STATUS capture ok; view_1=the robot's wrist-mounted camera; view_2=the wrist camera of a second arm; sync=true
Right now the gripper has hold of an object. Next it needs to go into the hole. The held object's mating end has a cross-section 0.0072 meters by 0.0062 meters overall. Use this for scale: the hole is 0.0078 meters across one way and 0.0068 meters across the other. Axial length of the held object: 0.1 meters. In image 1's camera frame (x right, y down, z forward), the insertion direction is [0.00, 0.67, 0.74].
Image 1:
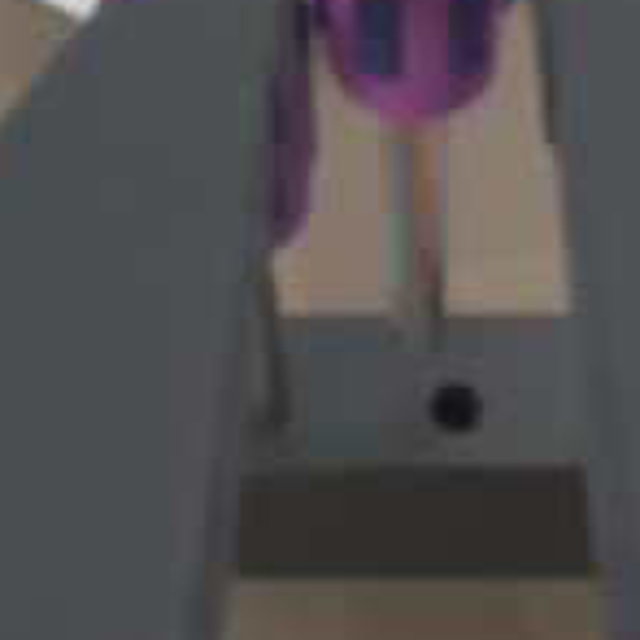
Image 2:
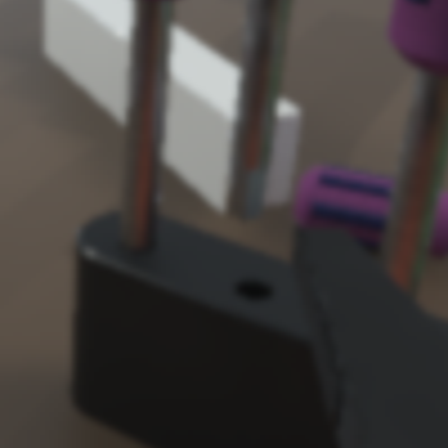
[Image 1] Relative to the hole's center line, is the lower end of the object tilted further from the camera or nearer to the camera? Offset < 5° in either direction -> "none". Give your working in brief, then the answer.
Lower end at (415, 341)
50 mm back along its center line: (414, 109)
If it were straight, that would be at (416, 114)
The difference has a component of 4.5 px further from the camera
At about 7.97 px/mm, that's 4.5 / 7.97 = 0.6 mm
Its top leans asin(0.6 / 50) = 1° that way, so its lower end points nearer to the camera
So: none
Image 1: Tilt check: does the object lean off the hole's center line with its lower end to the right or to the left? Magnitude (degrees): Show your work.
Lower end at (415, 341)
50 mm back along its center line: (414, 109)
If it were straight, that would be at (416, 114)
The difference has a component of 1.8 px to the left
At about 9.62 px/mm, that's 1.8 / 9.62 = 0.2 mm
Its top leans asin(0.2 / 50) = 0° that way
So: 0°
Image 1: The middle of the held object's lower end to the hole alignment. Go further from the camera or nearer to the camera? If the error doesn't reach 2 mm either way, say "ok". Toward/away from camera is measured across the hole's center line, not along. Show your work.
Image 1: lower end at (415, 341), hole at (456, 407)
Image 2: lower end at (243, 213), hole at (253, 290)
Let g be the gap along the axis, d the offset away from image 1's camera, and s the offset to the right in image 1
s ≈ -5.4 mm
In image 1 it looks 7.7 mm out along the axis: 0.42 g + 0.91 d + 0.03 s = 7.7
In image 2 it looks 13.2 mm out along the axis: 0.86 g + 0.46 d - 0.24 s = 13.2
Solving: g = 12.2 mm, d = 3.0 mm
So: nearer
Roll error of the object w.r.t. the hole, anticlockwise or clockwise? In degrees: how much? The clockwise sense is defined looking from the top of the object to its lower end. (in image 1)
0°
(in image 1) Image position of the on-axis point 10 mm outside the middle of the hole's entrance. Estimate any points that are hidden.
(457, 372)
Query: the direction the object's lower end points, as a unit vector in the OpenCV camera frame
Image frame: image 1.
[0.00, 0.68, 0.73]
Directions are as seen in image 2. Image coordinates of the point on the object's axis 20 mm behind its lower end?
(257, 106)
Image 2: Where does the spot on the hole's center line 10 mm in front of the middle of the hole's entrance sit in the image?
(260, 241)
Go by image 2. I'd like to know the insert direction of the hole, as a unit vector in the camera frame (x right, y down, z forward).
[-0.06, 0.86, 0.51]
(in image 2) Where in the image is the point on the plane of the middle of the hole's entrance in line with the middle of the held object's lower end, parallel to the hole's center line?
(236, 273)
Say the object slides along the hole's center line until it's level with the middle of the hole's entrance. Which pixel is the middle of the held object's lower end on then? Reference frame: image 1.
(415, 386)
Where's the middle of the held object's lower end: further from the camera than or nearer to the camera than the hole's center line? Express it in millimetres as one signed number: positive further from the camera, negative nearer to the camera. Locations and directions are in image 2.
5.0
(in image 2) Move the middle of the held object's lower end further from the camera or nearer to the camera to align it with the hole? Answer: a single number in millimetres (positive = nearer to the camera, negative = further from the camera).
5.0
